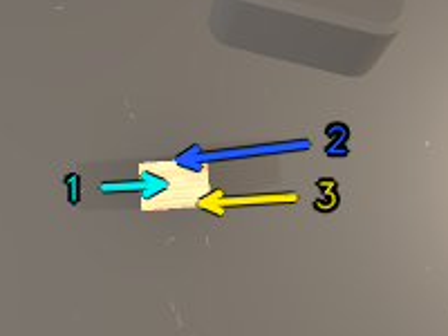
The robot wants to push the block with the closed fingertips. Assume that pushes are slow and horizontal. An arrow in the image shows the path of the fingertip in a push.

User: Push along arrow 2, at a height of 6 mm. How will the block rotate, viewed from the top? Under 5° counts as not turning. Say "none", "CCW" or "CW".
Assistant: CCW
